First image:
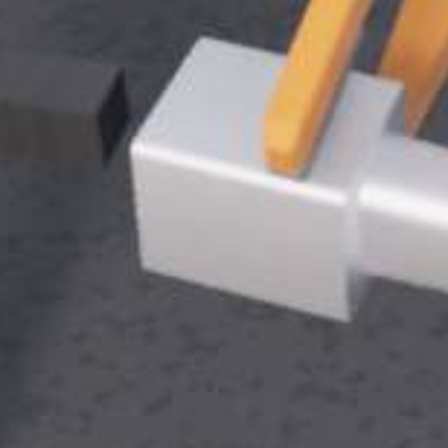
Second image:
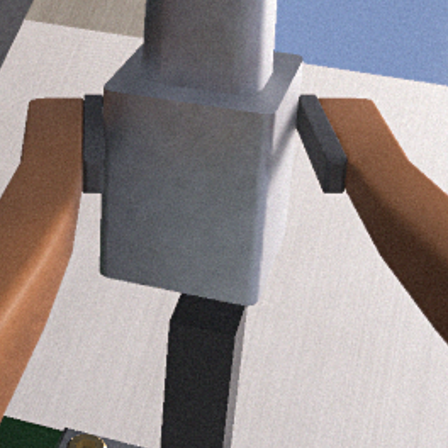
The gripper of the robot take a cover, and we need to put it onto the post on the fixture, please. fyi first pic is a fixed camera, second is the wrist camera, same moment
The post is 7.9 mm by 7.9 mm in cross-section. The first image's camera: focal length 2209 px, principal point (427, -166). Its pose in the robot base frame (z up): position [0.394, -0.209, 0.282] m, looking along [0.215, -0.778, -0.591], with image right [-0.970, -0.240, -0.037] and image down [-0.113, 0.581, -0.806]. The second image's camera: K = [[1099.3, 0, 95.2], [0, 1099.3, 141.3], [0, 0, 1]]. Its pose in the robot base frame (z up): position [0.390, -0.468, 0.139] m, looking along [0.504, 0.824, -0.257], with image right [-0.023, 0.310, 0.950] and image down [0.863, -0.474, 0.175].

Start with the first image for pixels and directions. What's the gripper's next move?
Swing the cover's rear end 5 degrees toward the top of the picture and 2 degrees further from the camera, pivoting on its leading end. Move the cover 2.6 mm toward the top of the picture and 1.0 mm nearer to the camera. Then guide it straight on.
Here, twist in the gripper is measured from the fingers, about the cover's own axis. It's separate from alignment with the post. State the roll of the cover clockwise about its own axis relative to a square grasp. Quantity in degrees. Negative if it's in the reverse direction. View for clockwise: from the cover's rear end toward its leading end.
19
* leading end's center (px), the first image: (172, 151)
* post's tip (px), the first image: (113, 117)
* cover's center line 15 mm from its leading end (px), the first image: (305, 184)
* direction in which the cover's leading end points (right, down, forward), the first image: [-0.95, -0.19, 0.26]
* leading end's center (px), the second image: (195, 253)
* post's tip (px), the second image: (209, 308)
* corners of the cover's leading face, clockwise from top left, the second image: (143, 205), (286, 231), (256, 309), (96, 277)
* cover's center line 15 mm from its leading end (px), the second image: (202, 137)
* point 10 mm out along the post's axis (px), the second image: (216, 239)
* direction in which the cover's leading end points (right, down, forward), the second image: [-0.02, 0.91, 0.42]
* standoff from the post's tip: 6.7 mm
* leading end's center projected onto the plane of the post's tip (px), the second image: (191, 298)
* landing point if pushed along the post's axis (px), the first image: (112, 142)
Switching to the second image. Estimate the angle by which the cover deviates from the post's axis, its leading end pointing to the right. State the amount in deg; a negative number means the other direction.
1
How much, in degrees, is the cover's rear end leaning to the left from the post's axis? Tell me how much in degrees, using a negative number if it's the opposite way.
1
